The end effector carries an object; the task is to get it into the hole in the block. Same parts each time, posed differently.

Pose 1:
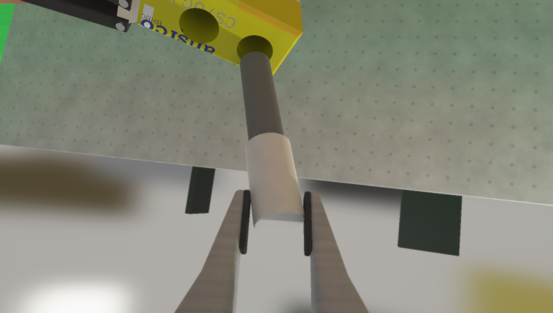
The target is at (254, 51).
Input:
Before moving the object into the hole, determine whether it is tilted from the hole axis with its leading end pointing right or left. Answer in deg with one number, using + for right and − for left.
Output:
-7
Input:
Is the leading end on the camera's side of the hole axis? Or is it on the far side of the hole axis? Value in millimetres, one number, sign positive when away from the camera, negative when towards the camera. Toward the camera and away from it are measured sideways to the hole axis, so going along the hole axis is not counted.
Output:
+5
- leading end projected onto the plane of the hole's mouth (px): (255, 59)

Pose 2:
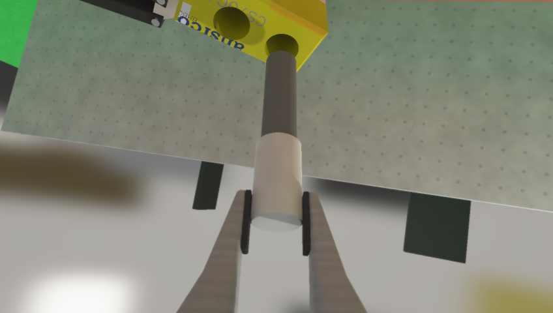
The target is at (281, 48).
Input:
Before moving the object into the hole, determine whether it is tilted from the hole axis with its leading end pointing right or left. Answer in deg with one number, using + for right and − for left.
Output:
0
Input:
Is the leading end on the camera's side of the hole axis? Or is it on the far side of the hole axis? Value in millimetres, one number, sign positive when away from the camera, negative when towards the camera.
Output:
0
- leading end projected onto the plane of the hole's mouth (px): (281, 48)

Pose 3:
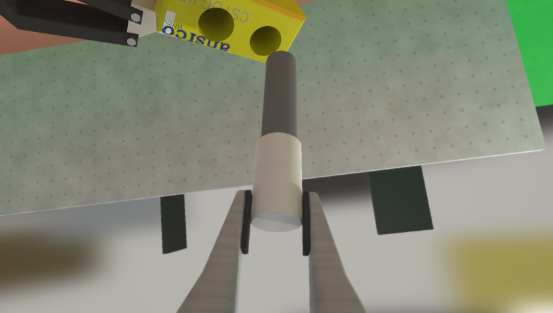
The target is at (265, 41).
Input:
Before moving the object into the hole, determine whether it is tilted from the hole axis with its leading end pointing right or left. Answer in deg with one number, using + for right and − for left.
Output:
+17
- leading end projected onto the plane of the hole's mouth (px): (270, 39)

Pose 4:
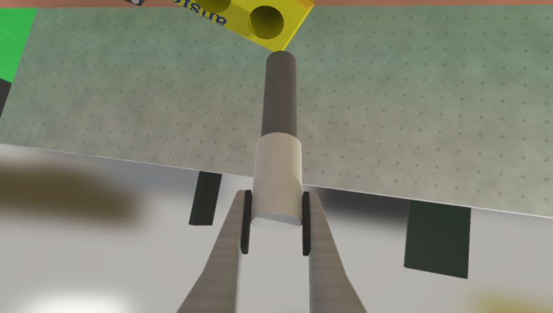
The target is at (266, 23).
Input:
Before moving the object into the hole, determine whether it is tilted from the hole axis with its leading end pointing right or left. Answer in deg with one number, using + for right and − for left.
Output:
0
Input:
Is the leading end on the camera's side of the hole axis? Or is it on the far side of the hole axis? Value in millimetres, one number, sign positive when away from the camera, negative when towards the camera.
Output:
+13
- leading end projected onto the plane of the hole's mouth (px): (281, 46)

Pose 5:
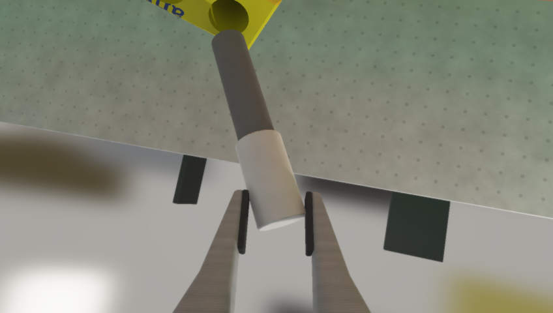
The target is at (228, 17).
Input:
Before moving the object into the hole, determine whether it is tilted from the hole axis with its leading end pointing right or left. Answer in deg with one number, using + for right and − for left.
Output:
-21
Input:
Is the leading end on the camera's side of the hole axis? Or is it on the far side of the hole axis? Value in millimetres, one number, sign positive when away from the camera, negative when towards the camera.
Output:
+7
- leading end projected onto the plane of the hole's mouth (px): (230, 31)

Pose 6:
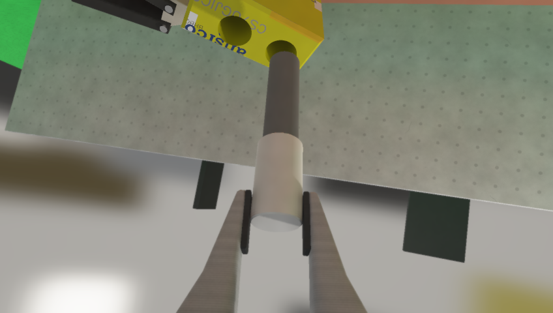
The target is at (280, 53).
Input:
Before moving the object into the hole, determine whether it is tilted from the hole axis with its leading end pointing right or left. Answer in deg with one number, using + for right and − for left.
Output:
+1
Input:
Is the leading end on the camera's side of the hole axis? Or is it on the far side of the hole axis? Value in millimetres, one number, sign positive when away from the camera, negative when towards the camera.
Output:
-10
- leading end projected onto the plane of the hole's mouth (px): (285, 39)

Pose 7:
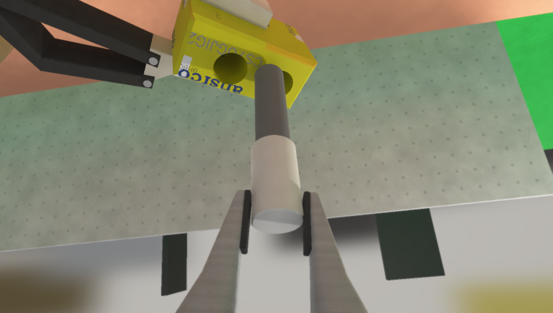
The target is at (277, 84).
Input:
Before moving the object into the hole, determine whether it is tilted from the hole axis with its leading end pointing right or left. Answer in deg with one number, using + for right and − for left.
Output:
+12
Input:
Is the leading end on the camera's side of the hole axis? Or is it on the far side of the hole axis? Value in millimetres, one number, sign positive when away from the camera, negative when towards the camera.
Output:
-10
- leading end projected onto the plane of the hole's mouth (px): (267, 72)

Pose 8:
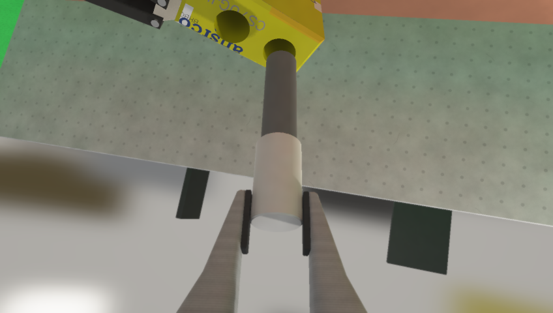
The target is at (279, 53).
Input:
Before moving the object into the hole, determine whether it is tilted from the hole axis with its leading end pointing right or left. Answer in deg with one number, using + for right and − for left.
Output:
+1
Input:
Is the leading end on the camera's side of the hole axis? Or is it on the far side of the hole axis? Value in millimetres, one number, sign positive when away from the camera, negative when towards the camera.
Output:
-4
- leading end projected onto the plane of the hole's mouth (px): (281, 46)
